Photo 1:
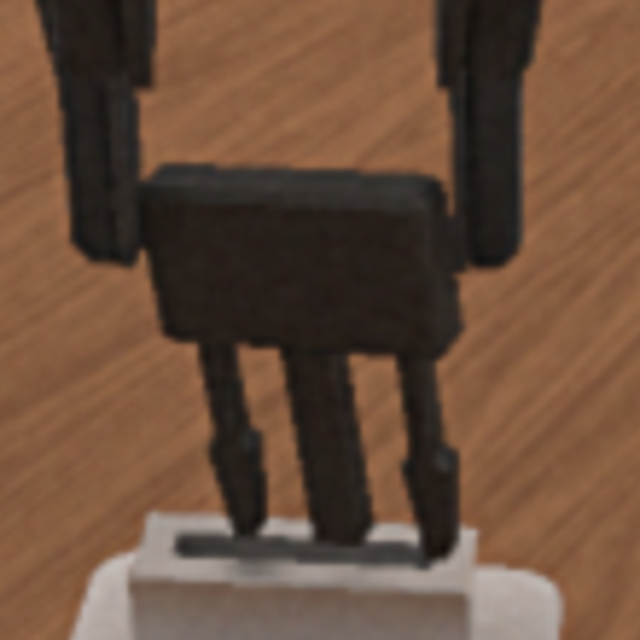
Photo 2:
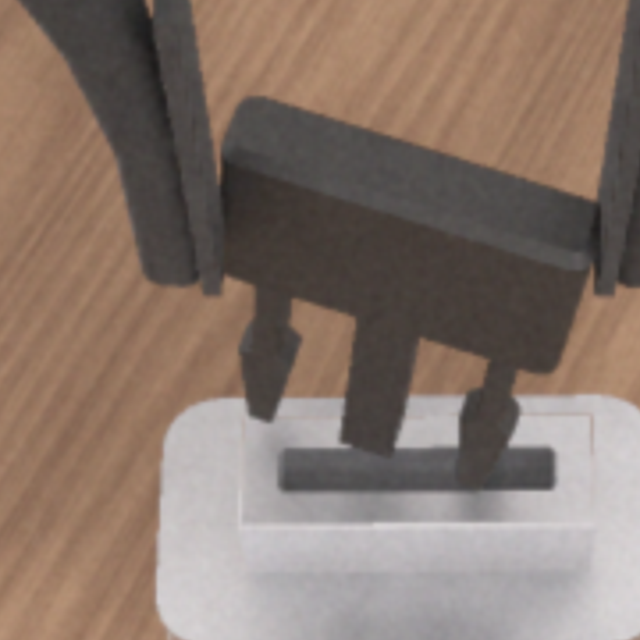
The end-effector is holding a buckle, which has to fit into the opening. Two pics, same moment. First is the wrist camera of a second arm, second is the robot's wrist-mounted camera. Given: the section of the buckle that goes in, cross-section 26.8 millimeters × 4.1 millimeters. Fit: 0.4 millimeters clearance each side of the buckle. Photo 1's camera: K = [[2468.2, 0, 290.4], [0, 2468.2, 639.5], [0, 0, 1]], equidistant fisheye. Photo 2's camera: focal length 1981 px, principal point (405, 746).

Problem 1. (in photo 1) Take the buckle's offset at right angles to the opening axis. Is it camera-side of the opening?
Yes.
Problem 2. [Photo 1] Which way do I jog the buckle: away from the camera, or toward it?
away
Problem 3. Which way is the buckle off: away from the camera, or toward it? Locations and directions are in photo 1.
toward
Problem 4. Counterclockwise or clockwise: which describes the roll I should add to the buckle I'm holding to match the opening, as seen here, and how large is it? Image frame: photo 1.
Counterclockwise, 17°.
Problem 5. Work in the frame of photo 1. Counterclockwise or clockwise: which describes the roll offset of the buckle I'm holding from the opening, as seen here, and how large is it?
Clockwise, 17°.
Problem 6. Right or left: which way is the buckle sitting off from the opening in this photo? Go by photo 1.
right
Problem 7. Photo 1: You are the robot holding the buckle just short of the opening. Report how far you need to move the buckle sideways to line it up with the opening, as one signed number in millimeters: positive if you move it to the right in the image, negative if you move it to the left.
-4.2 mm
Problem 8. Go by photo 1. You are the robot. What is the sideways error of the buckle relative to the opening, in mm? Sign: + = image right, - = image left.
+4.2 mm
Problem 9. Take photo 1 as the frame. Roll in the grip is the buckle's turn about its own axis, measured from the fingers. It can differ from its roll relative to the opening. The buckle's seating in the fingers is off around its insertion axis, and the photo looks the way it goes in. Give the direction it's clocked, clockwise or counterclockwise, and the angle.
clockwise, 16°
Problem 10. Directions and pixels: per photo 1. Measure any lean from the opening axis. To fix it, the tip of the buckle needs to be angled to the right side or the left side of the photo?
It needs to be angled to the left side.
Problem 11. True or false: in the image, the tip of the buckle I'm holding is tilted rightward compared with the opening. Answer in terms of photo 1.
True
